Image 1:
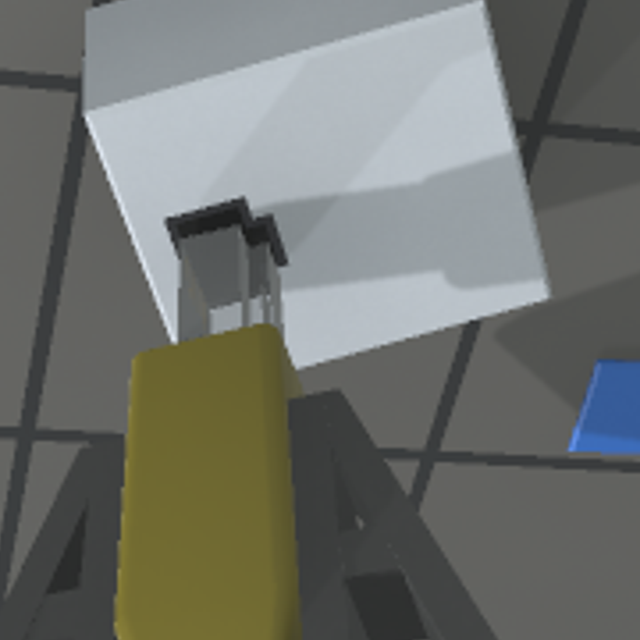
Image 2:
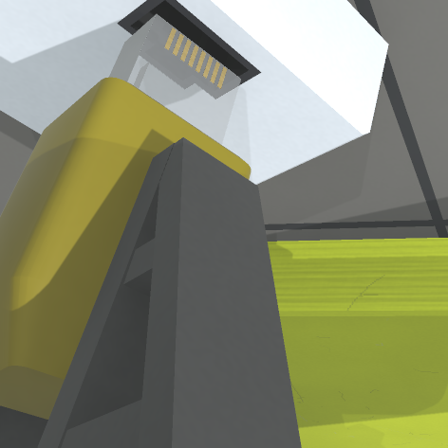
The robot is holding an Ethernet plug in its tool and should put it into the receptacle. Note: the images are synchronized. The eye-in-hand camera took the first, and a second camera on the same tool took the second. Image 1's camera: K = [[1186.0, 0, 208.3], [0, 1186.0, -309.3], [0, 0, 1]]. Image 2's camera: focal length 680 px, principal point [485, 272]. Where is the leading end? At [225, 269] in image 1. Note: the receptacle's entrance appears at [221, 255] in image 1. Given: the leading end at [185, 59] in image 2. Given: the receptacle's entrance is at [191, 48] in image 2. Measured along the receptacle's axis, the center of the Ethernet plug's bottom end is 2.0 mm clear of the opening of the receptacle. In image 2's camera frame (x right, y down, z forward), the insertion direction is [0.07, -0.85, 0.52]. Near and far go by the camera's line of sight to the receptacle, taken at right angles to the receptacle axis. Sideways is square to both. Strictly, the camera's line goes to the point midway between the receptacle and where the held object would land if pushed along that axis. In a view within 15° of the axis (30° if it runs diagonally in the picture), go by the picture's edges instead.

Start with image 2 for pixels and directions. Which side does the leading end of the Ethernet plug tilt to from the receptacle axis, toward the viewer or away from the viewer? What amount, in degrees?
4° away
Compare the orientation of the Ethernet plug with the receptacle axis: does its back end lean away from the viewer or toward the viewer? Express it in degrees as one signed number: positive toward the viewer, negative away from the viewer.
4
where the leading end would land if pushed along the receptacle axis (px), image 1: [223, 255]
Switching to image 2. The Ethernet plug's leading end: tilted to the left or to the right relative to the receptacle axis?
left
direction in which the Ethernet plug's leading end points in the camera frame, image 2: [0.00, -0.83, 0.55]
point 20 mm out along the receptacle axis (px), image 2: [137, 174]
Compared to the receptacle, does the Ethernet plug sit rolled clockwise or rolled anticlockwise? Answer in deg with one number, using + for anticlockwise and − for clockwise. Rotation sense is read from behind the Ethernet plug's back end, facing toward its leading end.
2
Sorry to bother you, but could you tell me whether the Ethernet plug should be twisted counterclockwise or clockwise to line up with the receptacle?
Clockwise
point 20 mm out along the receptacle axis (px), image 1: [241, 421]
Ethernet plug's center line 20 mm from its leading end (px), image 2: [138, 184]
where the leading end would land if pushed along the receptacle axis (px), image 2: [189, 48]
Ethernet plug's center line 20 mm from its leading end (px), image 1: [228, 443]
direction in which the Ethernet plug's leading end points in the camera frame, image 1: [0.00, -0.35, 0.94]
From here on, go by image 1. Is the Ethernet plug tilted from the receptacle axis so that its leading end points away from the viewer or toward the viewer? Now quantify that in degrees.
0°
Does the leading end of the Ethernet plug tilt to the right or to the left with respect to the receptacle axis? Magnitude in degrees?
5° right
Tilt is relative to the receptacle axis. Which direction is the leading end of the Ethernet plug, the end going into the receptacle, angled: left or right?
right
